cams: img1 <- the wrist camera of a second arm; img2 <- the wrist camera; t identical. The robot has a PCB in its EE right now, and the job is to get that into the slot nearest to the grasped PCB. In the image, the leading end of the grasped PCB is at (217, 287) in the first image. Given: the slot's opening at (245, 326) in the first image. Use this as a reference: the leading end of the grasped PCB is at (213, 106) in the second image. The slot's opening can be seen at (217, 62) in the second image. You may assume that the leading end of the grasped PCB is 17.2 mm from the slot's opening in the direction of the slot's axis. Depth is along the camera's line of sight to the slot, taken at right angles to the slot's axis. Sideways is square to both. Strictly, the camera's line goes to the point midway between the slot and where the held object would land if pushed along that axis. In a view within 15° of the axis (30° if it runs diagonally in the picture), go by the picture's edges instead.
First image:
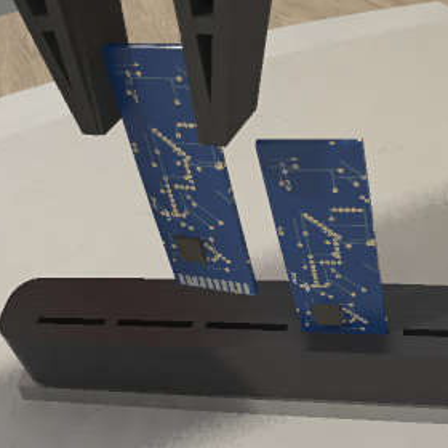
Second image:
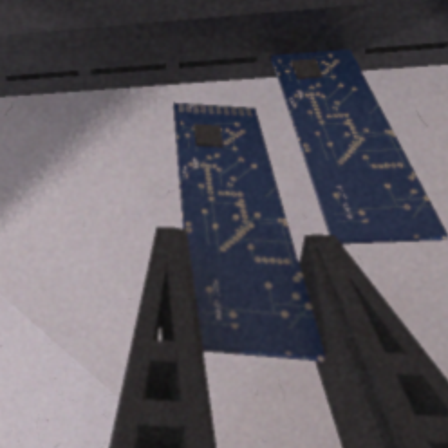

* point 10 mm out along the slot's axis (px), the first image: (237, 301)
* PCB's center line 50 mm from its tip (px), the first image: (167, 118)
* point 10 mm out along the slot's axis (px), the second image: (222, 84)
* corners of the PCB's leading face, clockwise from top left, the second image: (173, 101), (255, 107), (254, 111), (172, 106)
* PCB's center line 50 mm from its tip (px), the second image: (242, 265)
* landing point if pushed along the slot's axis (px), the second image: (207, 67)
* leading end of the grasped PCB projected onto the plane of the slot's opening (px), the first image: (233, 331)
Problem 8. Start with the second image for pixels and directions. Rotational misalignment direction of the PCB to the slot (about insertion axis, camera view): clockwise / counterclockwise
clockwise
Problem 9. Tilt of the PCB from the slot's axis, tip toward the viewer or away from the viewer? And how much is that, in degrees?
away, 4°
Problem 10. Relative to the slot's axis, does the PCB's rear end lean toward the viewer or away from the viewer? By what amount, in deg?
toward, 4°
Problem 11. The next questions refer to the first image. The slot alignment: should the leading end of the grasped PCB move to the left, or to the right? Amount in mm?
right, 3.6 mm
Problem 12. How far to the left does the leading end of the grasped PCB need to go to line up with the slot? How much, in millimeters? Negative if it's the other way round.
-3.6
